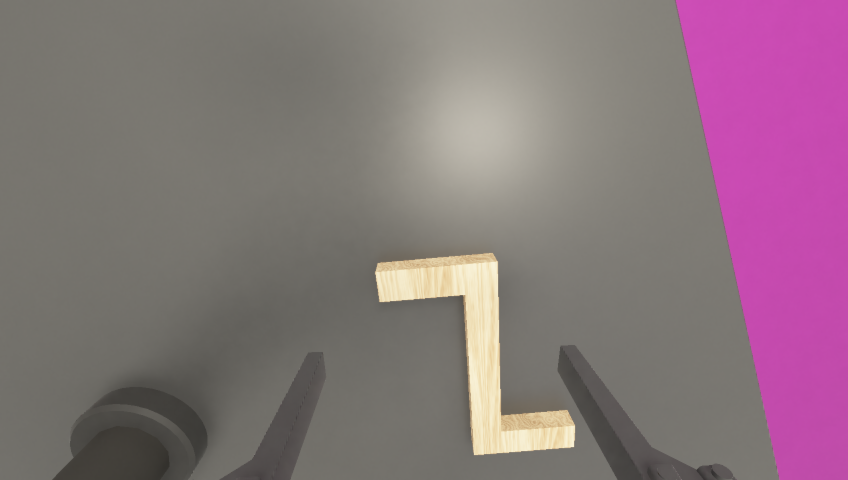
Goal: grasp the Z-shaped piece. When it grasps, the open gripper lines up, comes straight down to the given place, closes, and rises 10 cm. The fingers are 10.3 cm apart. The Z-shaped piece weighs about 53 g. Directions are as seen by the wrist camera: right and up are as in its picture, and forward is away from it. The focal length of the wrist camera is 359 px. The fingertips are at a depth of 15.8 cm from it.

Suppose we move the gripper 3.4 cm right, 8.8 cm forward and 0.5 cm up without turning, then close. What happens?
It's held firmly, and lifts cleanly.

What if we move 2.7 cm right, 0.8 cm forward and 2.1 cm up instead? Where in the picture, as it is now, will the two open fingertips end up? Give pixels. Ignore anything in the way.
[388, 313] and [611, 307]

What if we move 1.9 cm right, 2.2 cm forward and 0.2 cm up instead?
[375, 345] and [581, 340]

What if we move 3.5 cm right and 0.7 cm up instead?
[405, 350] and [638, 343]
